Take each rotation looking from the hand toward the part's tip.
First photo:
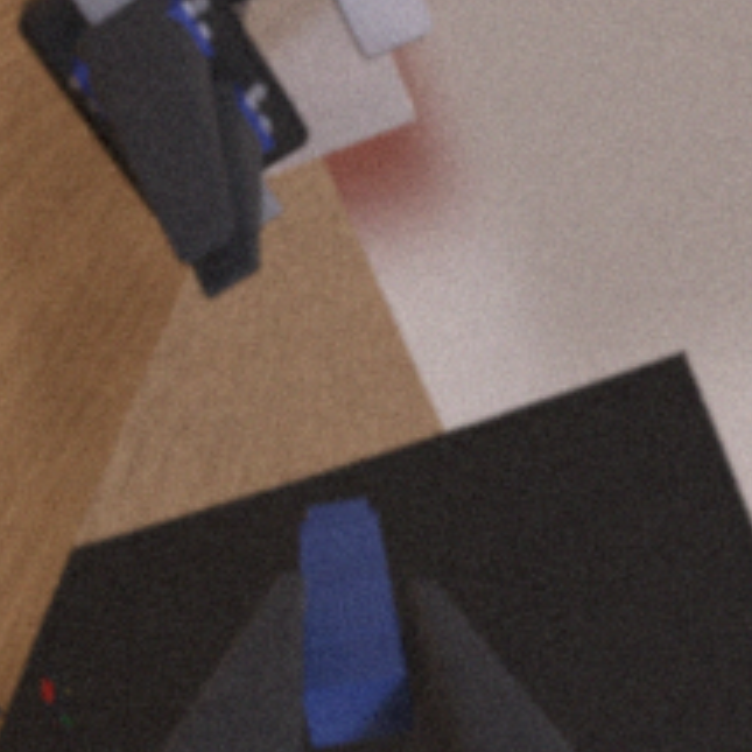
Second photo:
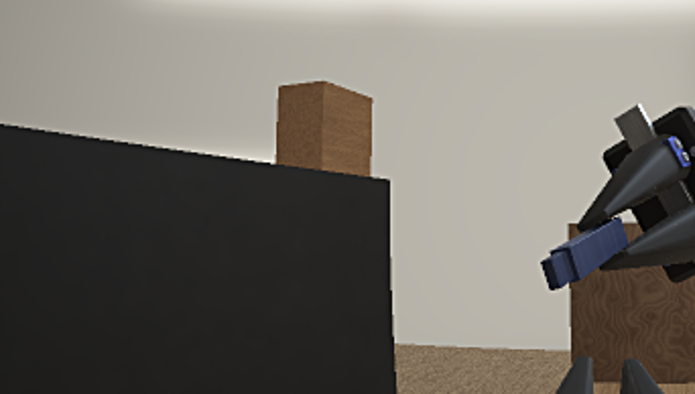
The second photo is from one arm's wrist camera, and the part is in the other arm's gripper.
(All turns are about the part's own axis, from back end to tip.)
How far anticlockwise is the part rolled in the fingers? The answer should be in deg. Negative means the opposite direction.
13
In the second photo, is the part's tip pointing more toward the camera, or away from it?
Toward
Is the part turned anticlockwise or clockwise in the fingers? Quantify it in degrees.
13° anticlockwise
